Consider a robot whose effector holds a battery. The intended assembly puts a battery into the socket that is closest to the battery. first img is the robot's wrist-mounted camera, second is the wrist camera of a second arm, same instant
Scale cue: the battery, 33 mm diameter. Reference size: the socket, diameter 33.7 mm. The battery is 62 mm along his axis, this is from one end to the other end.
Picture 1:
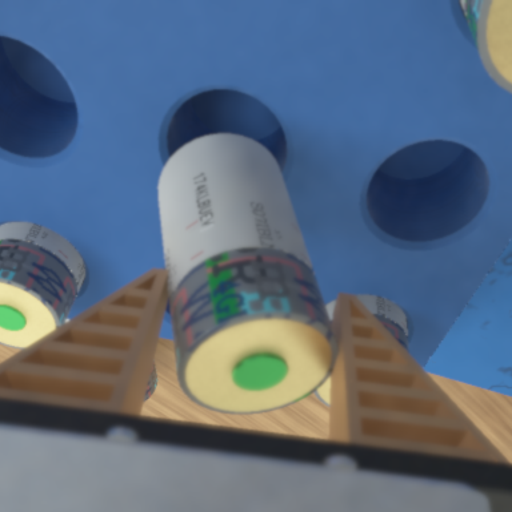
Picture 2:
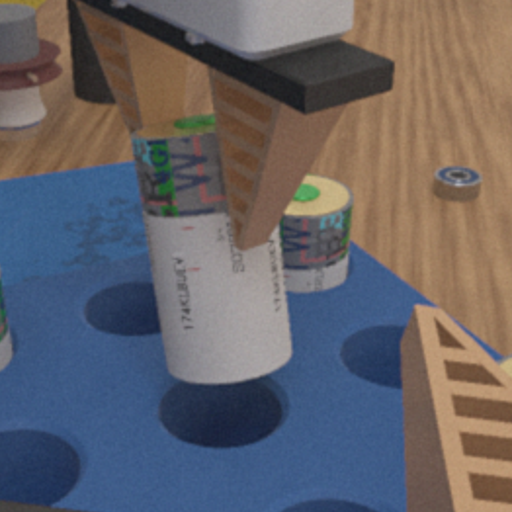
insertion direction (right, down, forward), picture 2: [0.02, 0.80, 0.60]
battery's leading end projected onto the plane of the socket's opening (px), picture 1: x=227, y=163
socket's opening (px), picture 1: x=225, y=153
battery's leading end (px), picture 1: x=220, y=190
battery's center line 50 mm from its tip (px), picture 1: x=250, y=329
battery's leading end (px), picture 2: x=229, y=359
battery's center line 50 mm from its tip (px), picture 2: x=204, y=169
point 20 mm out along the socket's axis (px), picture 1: x=215, y=195
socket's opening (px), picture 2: x=220, y=403
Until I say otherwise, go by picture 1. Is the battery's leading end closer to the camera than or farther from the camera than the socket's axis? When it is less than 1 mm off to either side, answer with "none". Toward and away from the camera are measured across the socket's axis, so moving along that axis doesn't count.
farther
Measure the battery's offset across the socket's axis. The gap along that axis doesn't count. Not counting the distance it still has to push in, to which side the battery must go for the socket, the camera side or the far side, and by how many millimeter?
To the camera side, 3.0 mm.
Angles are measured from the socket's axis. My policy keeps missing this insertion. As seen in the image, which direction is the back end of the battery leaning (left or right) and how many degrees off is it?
Right, 15 degrees
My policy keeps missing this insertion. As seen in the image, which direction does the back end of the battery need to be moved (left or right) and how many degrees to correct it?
Left, 15 degrees
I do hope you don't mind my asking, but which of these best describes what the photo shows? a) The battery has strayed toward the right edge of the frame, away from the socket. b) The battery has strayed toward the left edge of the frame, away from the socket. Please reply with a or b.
a
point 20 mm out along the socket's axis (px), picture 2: x=220, y=342
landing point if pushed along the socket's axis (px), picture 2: x=228, y=399
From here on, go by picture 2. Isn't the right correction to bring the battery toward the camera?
Yes
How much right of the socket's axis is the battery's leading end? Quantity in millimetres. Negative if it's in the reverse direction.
2.3
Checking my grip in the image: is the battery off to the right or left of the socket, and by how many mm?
Right, 2.3 mm
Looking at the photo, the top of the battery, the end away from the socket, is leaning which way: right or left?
left
